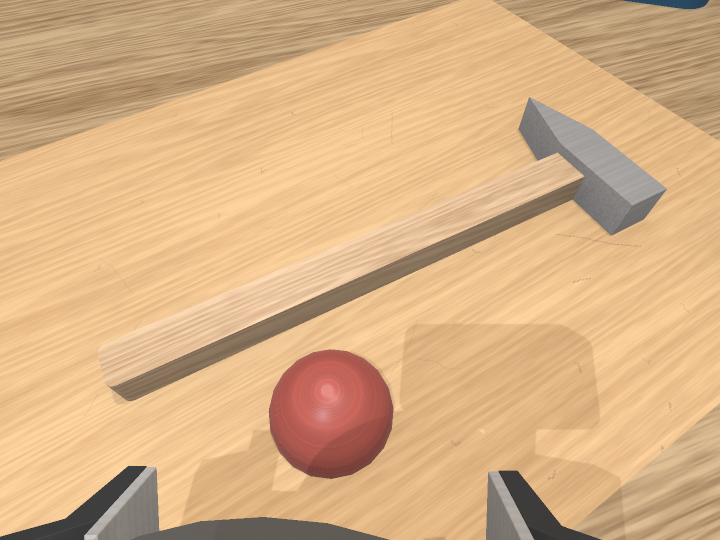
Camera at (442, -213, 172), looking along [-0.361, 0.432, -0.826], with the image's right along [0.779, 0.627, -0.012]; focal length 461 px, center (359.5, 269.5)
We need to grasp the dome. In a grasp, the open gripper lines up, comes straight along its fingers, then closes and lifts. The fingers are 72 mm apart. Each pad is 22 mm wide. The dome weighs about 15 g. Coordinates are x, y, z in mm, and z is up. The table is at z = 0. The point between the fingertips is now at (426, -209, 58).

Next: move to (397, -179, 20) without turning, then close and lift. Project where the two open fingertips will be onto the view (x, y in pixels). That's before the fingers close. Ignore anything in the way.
(220, 389) and (432, 391)

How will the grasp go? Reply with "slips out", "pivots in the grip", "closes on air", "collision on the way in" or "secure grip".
slips out
